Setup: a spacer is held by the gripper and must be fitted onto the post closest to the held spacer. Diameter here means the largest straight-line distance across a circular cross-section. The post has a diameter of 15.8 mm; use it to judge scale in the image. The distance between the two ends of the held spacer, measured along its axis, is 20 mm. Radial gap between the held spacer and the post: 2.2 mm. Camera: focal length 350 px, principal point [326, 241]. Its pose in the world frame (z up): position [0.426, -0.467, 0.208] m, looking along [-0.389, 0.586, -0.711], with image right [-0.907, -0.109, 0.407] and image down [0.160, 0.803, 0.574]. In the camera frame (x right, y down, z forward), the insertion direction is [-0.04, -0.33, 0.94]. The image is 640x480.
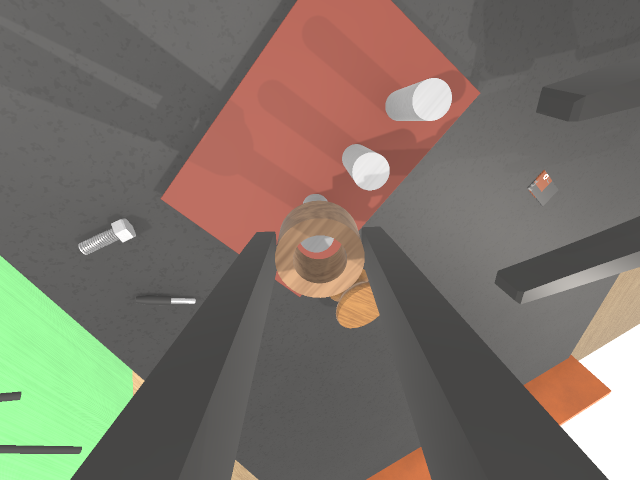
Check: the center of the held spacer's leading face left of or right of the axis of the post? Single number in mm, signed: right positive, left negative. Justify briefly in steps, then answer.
Leading end at [318, 238], post at [316, 235]
Gap along the axis ≈ 7.3 mm
Pushed straight on, it lands at [318, 232]
Its miss has a component of 2.4 px right
Scale that way ≈ 2.26 px/mm
Offset = 2.4 / 2.26 = 1.1 mm
Answer: +1.1
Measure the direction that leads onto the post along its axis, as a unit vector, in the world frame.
[-0.39, 0.30, -0.87]
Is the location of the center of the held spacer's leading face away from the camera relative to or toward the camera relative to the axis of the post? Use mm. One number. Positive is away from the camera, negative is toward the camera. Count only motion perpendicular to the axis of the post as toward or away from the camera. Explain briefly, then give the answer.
Leading end at [318, 238], post at [316, 235]
Gap along the axis ≈ 7.3 mm
Pushed straight on, it lands at [318, 232]
Its miss has a component of 2.9 px toward the camera
Scale that way ≈ 2.15 px/mm
Offset = 2.9 / 2.15 = 1.3 mm
Answer: -1.3
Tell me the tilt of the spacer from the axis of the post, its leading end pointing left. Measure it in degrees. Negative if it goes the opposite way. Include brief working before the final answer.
Leading end at [318, 238]
10 mm back along its center line: [319, 248]
If it were straight, that would be at [319, 246]
The difference has a component of 0.1 px right
At about 2.52 px/mm, that's 0.1 / 2.52 = 0.0 mm
Its back end leans asin(0.0 / 10) = 0° that way
Answer: 0
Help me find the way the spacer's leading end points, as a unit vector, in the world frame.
[-0.38, 0.19, -0.90]
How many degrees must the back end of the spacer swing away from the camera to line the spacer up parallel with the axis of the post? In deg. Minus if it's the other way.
-6
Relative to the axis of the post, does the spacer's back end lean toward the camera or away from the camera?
Away
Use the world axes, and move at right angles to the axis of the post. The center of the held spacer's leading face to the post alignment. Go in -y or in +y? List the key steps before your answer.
Move right ≈ -1.1 mm, along [-0.92, -0.12, 0.37]
Move away from the camera ≈ 1.4 mm, along [0.00, 0.95, 0.32]
y: -1.1 × -0.12 + 1.4 × 0.95 = 1.5 mm
Answer: +y
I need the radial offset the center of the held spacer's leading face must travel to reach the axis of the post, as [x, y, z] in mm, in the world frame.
[1.0, 1.4, 0.0]
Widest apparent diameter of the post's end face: 36 px
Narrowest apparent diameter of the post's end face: 34 px
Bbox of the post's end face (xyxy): [298, 218, 334, 252]
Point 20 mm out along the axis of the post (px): [316, 251]
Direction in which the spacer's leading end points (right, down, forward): [-0.04, -0.43, 0.90]
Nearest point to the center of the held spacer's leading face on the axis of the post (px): [316, 241]
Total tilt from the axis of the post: 6°
